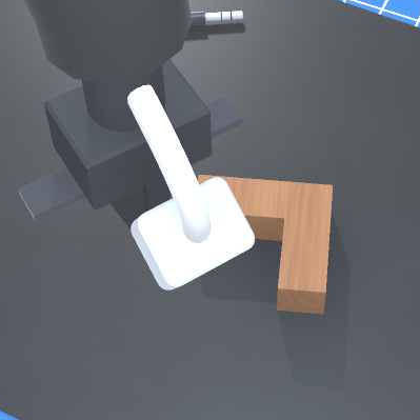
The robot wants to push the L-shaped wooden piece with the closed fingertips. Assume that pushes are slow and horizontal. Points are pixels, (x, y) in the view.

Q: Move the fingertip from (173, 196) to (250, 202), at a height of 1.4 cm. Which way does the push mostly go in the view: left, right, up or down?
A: right

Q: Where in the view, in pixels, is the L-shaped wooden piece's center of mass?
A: (278, 229)

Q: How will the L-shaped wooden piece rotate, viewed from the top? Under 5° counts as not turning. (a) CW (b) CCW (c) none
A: a
